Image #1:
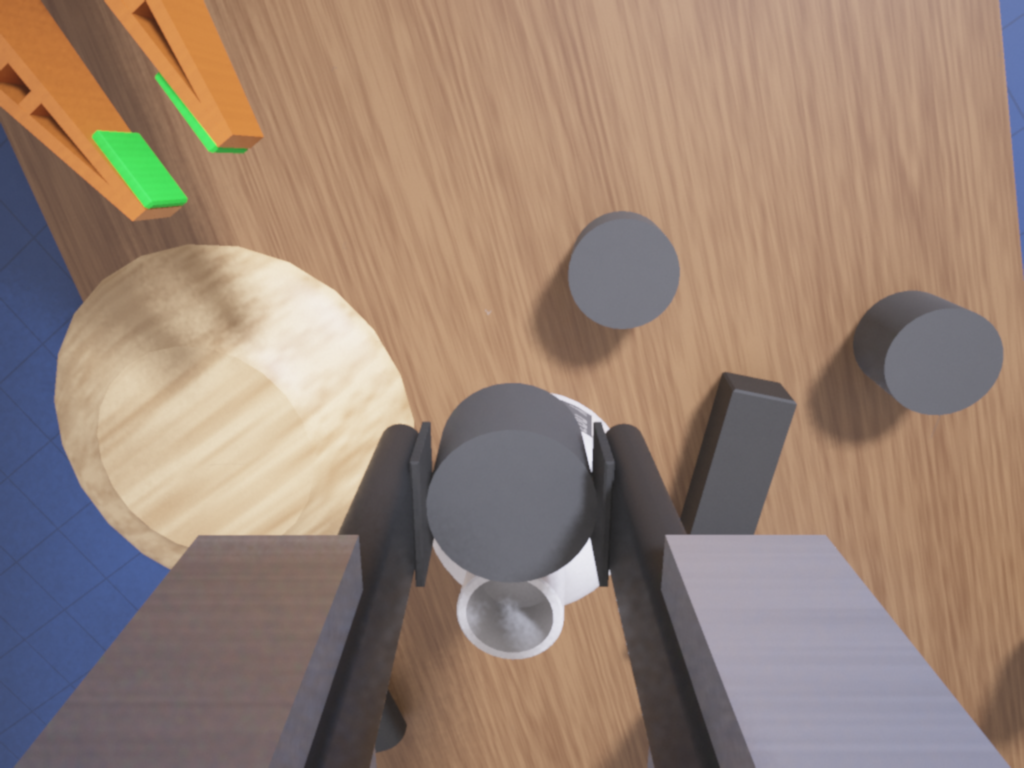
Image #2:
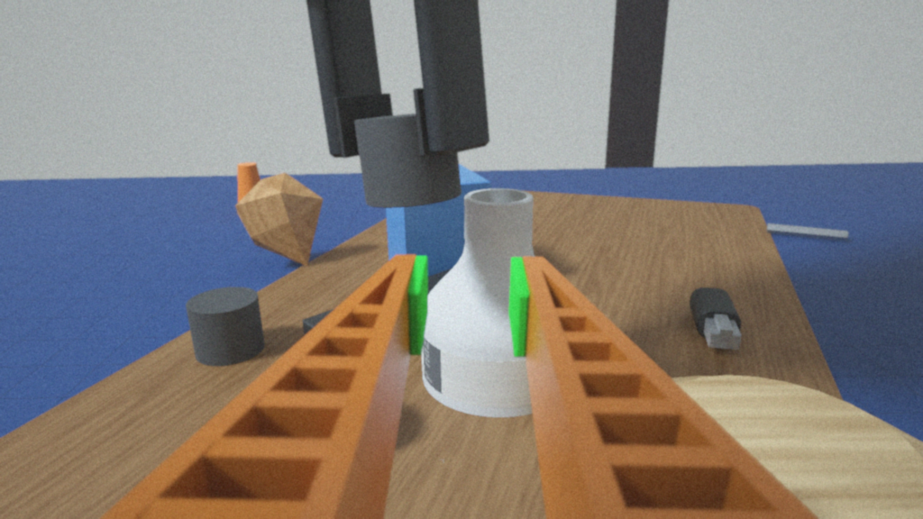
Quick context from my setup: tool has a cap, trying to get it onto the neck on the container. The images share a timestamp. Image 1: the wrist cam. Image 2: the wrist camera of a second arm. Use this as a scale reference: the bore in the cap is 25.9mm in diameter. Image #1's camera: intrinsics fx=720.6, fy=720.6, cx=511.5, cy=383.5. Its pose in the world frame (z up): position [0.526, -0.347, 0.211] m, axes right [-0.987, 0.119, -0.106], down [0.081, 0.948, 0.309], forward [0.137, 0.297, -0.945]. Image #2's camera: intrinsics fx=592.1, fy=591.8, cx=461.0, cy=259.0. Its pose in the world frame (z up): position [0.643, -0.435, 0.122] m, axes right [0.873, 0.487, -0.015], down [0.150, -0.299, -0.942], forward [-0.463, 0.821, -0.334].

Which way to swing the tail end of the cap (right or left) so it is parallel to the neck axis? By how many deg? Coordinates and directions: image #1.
left, 6°

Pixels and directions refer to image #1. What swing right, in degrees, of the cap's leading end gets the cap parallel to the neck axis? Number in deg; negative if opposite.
6

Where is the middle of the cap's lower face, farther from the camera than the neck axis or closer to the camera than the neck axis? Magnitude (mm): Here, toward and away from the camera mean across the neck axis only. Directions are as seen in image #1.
closer, 44 mm

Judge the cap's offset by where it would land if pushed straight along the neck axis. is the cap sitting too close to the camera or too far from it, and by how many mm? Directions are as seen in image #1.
too close to the camera, 44 mm
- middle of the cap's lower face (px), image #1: [512, 450]
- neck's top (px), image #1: [509, 615]
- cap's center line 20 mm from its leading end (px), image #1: [512, 497]
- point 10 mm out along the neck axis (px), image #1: [504, 644]
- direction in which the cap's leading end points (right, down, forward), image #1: [0.00, -0.32, 0.95]
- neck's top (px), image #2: [498, 195]
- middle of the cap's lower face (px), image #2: [414, 198]
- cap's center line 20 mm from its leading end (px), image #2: [406, 129]
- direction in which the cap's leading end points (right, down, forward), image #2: [0.09, 0.96, 0.27]
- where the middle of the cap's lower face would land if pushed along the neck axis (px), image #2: [415, 224]
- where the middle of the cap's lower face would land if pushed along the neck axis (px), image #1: [516, 435]

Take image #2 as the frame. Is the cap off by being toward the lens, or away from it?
Toward the lens, 35 mm.

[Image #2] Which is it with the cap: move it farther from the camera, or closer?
Move it farther from the camera, 35 mm.
